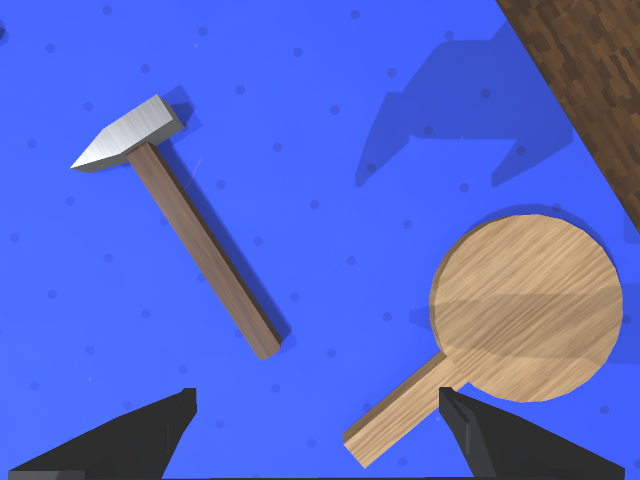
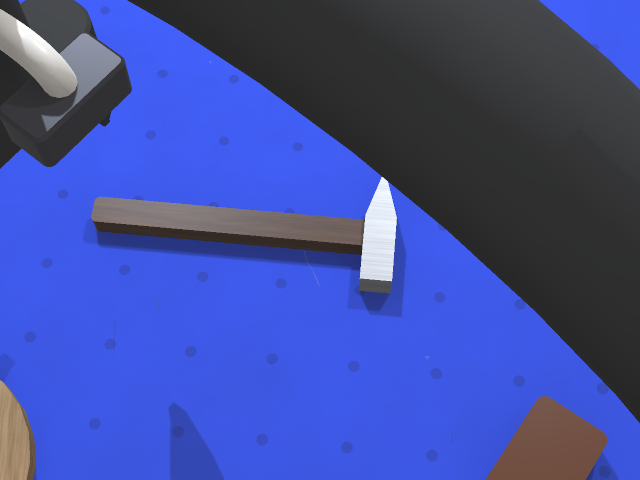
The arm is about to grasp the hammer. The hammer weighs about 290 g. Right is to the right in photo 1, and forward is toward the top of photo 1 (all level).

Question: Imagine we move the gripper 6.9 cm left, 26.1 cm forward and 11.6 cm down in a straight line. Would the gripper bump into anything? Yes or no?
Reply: No
